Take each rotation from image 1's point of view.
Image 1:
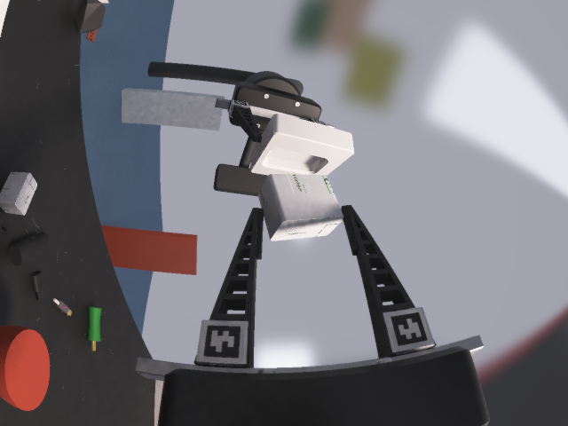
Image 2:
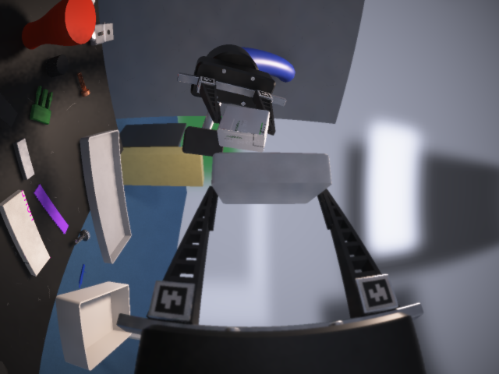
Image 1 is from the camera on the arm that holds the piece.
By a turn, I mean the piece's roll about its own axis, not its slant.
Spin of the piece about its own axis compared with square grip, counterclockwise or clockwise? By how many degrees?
clockwise, 22 degrees

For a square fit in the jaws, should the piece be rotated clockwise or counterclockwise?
counterclockwise
